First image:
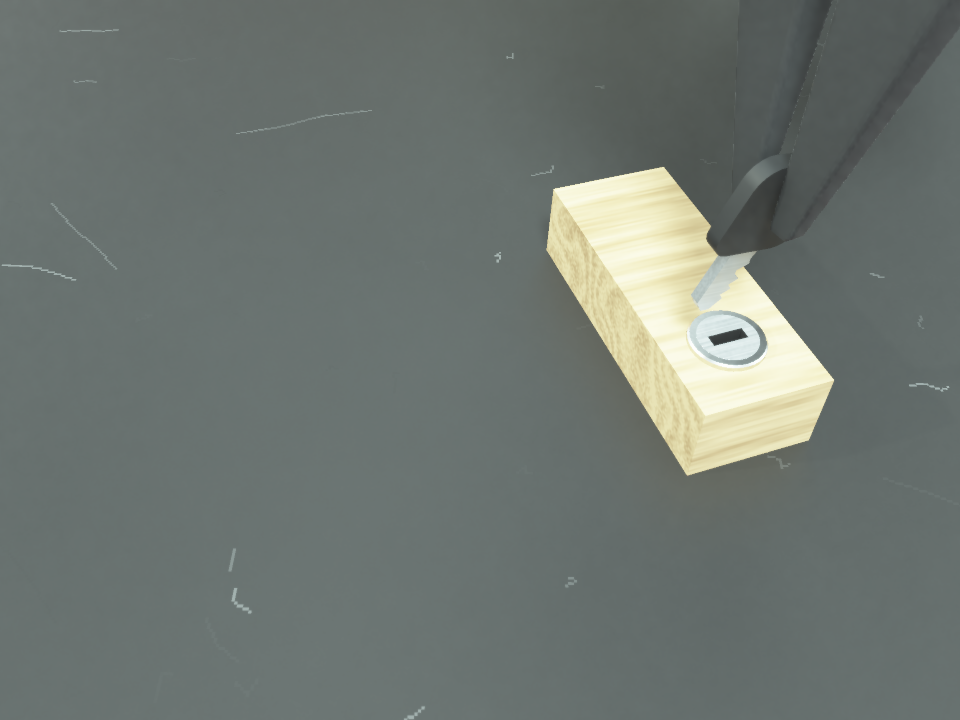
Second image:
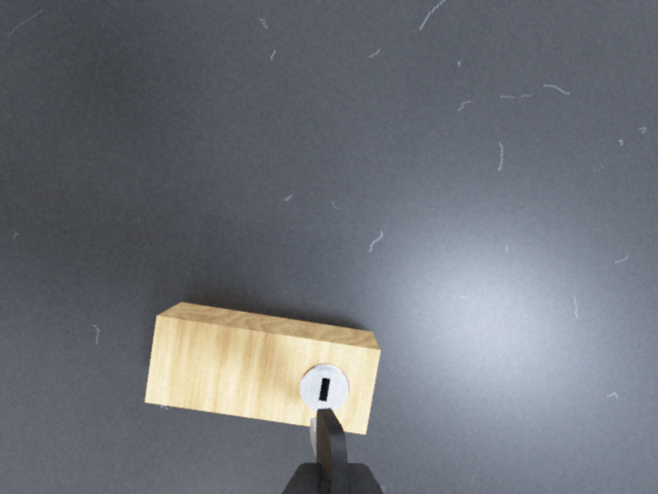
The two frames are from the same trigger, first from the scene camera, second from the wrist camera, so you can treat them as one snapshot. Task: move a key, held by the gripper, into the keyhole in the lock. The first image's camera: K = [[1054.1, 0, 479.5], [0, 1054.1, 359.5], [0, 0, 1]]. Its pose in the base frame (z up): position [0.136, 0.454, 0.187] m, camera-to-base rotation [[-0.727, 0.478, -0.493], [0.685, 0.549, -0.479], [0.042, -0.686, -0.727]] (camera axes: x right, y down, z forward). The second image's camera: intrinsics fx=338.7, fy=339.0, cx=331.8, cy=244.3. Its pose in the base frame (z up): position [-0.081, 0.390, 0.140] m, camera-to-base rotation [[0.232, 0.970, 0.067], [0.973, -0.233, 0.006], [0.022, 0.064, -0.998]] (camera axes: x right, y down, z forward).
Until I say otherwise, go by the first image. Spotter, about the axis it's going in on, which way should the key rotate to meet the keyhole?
Clockwise
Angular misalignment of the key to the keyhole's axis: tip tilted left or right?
Left
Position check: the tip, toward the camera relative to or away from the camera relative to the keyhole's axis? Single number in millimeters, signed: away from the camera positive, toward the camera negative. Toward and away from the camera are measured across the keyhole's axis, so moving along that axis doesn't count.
-3.0
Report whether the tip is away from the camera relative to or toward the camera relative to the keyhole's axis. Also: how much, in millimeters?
Toward, 3.0 mm
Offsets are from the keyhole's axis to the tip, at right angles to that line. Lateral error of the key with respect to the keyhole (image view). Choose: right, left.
Left
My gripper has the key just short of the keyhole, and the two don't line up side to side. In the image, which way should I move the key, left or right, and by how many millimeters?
Right, 7.4 mm
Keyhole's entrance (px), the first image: (727, 337)
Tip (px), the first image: (701, 305)
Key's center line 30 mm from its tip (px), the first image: (773, 204)
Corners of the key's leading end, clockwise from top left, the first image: (693, 302), (701, 300), (708, 309), (700, 310)
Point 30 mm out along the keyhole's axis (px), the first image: (759, 232)
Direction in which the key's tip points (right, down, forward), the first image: [-0.32, 0.63, 0.71]
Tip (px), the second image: (313, 424)
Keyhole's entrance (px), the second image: (324, 389)
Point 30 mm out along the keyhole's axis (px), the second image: (324, 444)
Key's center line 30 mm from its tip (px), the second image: (330, 467)
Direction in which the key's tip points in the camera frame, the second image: [-0.19, 0.16, 0.97]
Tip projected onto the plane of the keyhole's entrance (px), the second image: (314, 408)
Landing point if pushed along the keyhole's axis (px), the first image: (692, 337)
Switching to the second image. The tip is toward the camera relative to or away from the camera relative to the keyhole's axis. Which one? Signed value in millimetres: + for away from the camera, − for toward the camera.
+7.2
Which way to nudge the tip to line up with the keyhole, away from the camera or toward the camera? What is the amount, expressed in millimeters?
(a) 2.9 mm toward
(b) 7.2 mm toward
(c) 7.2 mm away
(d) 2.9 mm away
b
